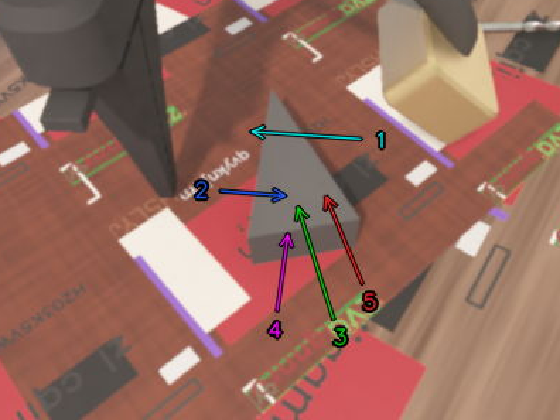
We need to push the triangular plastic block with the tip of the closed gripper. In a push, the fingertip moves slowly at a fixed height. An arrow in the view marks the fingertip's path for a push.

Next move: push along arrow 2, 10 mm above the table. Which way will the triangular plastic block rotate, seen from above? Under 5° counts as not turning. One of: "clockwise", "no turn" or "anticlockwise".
no turn
